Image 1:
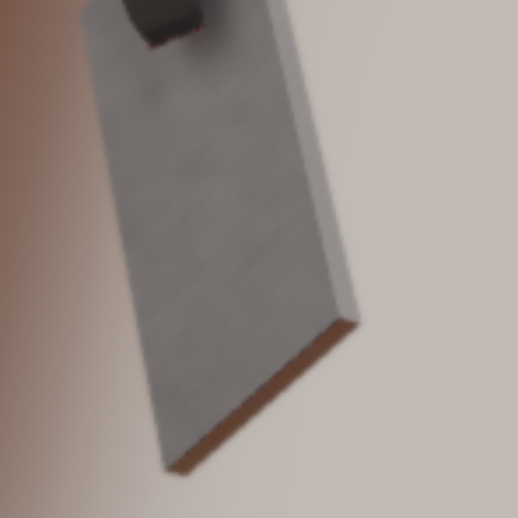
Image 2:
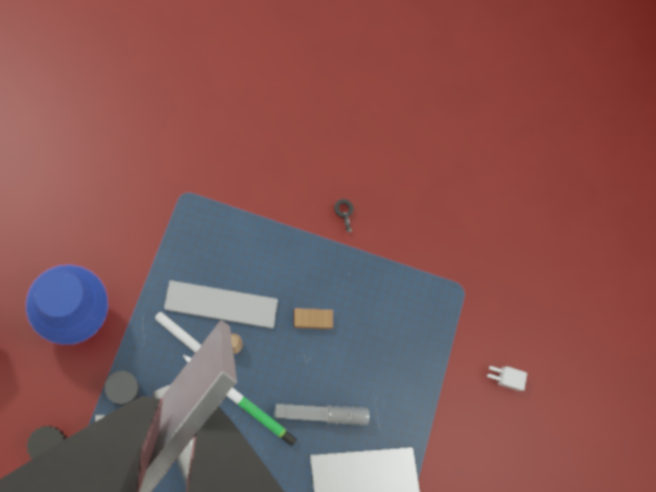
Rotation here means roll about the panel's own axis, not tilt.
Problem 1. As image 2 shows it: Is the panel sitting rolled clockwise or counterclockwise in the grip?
Clockwise

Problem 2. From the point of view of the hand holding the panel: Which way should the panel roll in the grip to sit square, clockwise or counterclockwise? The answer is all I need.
Counterclockwise

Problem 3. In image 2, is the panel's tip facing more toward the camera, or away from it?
Away

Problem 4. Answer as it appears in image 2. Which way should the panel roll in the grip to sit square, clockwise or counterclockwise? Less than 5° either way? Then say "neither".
Counterclockwise
